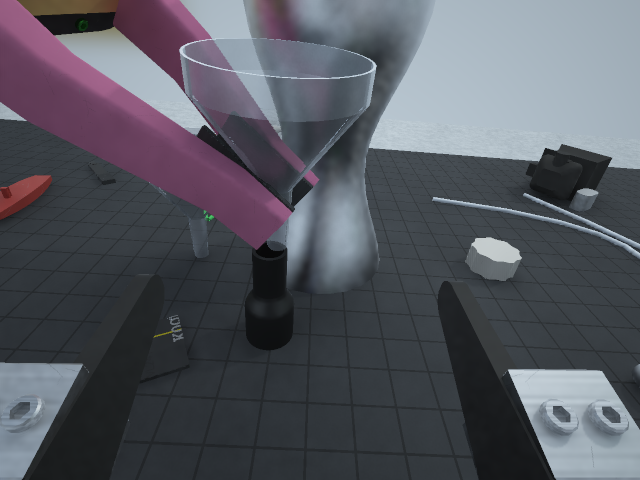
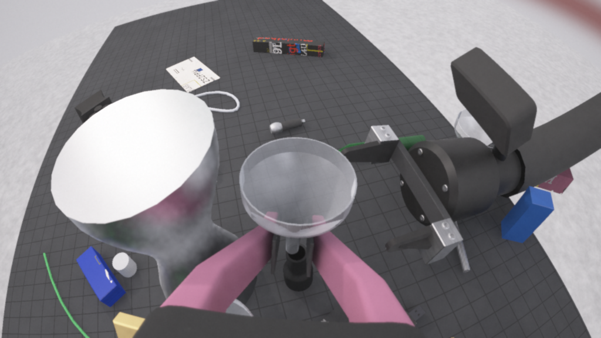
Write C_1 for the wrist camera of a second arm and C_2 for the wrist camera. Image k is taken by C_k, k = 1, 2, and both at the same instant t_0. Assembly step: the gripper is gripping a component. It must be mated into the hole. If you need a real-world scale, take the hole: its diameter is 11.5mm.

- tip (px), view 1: (277, 244)
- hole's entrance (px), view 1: (269, 250)
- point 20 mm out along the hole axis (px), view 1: (269, 206)
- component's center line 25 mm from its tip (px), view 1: (278, 192)
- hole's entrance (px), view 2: (296, 252)
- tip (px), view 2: (292, 248)
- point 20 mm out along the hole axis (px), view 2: (295, 238)
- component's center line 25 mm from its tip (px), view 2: (293, 228)
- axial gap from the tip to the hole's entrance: 1.4 mm
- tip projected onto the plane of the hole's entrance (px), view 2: (292, 249)
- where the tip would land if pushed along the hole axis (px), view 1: (277, 247)
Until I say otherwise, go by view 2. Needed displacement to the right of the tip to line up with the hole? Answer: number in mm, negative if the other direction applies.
2.8
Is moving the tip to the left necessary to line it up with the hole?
no
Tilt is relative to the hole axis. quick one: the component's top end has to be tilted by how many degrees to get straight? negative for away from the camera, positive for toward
+2°
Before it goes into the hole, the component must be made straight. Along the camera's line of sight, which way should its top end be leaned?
Toward the camera
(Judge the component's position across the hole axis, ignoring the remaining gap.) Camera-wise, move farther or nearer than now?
Nearer
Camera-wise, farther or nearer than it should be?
Farther
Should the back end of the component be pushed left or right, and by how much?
Left, 5°
